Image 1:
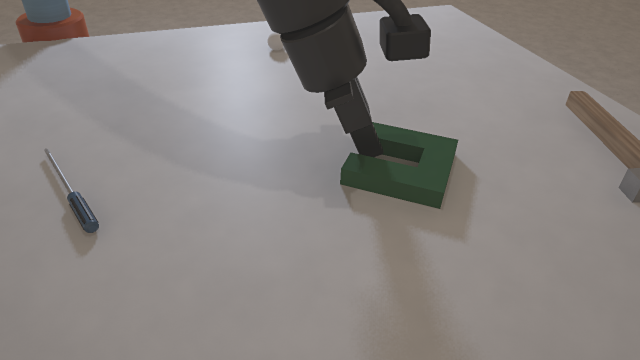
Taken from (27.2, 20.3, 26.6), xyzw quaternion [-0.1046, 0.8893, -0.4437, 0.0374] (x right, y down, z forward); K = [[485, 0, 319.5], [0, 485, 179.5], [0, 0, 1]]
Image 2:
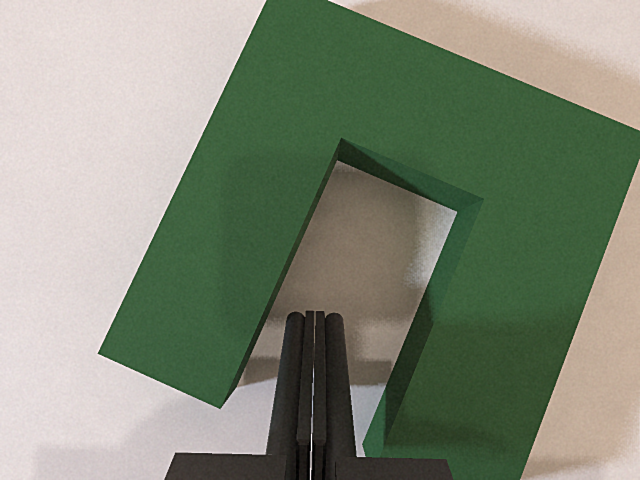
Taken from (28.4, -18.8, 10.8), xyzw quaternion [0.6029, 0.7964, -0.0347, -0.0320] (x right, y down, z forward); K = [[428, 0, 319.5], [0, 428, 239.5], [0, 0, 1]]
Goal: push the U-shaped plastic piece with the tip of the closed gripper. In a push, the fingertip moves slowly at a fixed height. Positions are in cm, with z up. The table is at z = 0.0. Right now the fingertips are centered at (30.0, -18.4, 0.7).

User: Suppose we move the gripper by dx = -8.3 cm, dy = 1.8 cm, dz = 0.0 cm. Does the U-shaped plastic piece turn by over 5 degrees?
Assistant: No

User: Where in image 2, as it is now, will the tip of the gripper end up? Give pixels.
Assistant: (474, 45)

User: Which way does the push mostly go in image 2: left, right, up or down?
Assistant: up

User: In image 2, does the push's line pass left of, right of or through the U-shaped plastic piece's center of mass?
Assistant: Through it

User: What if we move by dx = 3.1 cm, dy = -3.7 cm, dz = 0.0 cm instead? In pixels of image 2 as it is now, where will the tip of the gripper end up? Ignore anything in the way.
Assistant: (119, 443)

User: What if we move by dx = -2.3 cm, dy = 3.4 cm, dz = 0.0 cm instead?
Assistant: (478, 296)

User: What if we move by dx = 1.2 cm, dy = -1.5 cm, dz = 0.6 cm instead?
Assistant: (230, 393)
